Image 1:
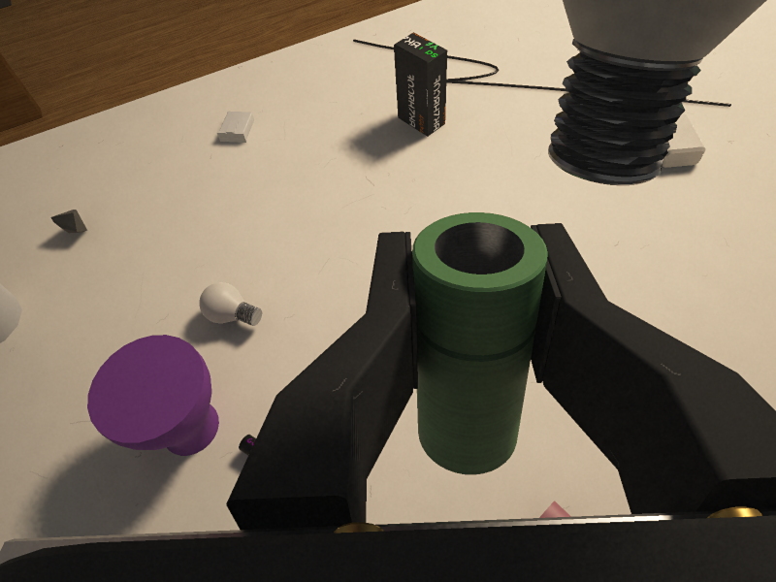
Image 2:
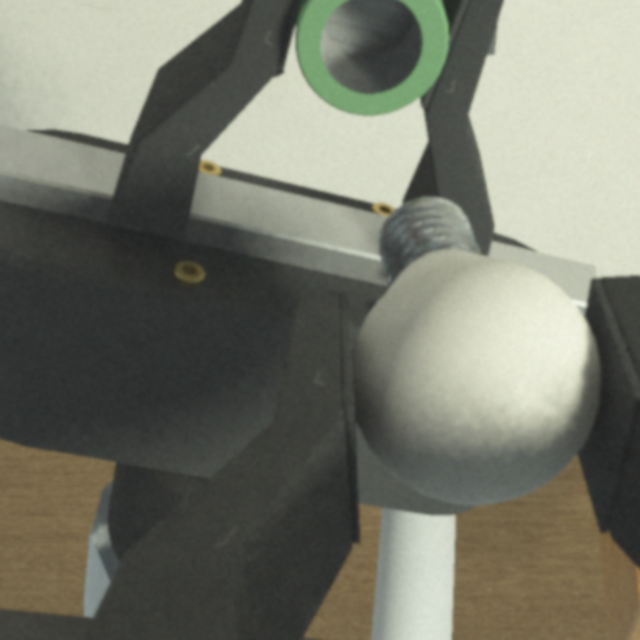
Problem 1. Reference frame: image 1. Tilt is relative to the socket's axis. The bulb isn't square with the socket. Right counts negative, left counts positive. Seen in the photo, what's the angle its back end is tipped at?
-5°
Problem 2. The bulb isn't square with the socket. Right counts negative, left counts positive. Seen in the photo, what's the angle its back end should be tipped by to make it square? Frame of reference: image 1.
5°
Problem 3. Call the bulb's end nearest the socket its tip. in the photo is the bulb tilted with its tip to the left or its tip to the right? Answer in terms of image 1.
left
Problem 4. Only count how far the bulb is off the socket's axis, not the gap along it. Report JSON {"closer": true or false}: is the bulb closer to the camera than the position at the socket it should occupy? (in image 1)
{"closer": true}
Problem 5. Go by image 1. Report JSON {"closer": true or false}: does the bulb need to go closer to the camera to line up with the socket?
{"closer": false}
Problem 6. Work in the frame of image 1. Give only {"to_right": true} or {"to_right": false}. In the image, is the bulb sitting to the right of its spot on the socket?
{"to_right": true}
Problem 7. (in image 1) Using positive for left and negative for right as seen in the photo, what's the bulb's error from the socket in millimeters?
-13 mm
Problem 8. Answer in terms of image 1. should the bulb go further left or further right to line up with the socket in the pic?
further left
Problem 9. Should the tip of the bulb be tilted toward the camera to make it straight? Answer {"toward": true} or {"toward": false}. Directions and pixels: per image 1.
{"toward": false}
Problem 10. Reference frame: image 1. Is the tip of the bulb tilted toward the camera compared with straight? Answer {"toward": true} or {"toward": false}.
{"toward": true}
